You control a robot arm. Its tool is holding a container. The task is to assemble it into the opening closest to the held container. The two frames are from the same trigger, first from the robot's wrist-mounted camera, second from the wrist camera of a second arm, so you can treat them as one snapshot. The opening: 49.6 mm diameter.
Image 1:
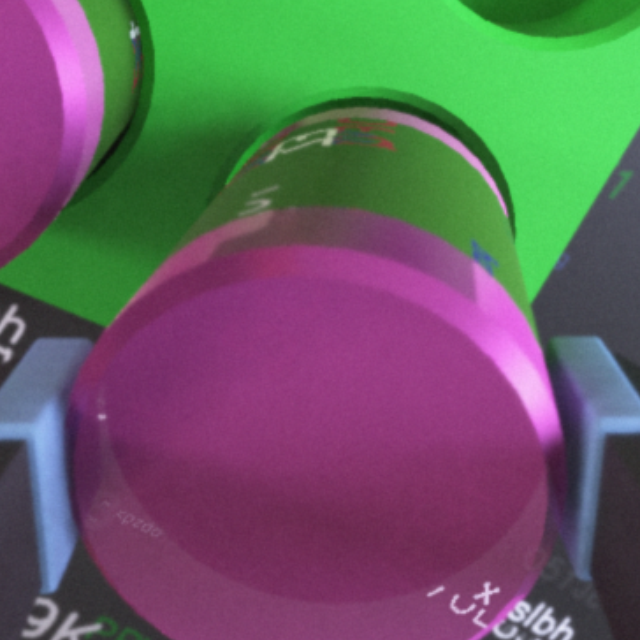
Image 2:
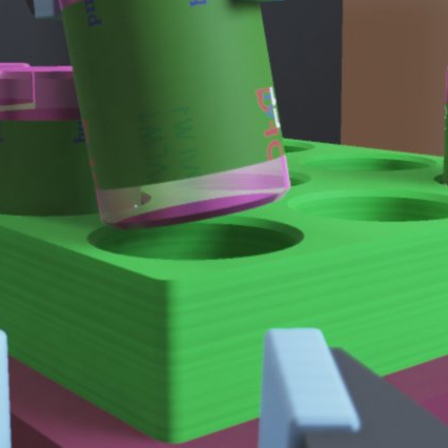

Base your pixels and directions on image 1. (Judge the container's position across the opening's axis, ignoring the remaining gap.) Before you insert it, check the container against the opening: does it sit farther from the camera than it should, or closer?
Closer
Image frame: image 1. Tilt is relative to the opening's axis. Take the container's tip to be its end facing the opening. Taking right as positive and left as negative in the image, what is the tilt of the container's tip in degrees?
10°
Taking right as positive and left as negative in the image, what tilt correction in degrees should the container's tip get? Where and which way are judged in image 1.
-10°
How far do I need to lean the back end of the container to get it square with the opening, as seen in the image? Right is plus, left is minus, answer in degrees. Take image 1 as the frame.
10°
